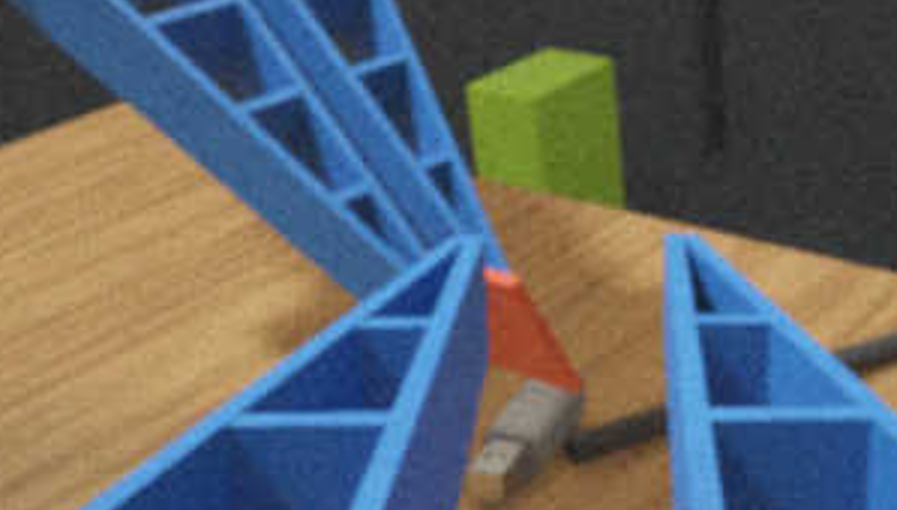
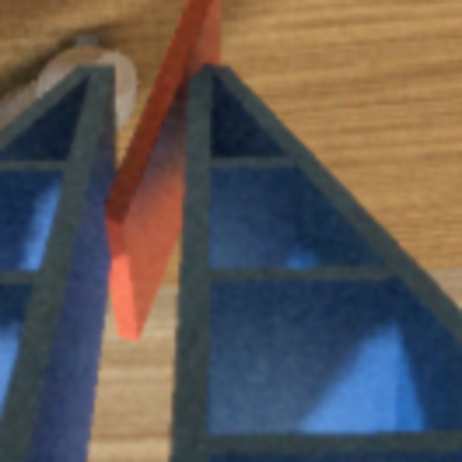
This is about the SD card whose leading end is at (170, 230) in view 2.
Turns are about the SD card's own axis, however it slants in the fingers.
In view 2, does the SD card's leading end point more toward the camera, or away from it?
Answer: away
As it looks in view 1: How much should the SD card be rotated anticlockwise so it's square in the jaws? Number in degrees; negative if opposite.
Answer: -20
